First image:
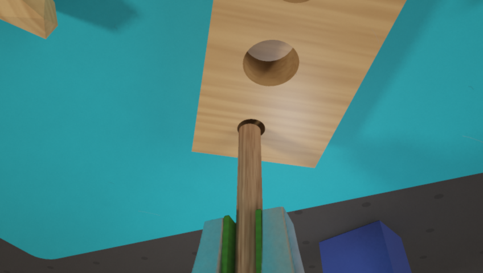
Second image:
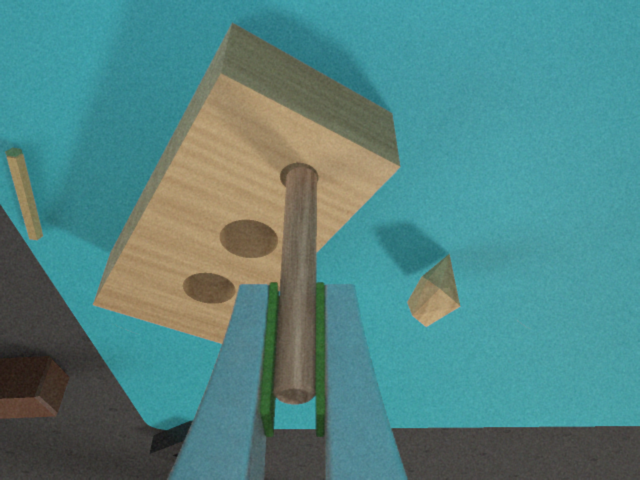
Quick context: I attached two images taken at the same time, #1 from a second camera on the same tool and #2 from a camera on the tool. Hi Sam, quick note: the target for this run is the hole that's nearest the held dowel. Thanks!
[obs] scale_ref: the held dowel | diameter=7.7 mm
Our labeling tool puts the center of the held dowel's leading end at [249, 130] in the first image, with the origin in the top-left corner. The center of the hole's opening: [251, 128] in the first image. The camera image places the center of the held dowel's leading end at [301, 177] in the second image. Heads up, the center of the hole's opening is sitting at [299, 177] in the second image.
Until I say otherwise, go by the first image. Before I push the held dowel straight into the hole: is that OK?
Yes. It's lined up and straight, so guide it straight in.
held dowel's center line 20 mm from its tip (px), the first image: [249, 175]
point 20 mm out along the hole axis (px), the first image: [251, 174]
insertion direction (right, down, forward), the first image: [0.02, -0.73, 0.68]
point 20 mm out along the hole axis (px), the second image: [296, 236]
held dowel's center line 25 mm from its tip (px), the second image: [299, 253]
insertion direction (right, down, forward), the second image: [0.00, -0.75, 0.66]
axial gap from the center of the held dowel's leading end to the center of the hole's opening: 0.2 mm
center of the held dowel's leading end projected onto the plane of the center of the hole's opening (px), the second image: [301, 176]
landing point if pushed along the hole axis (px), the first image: [249, 129]
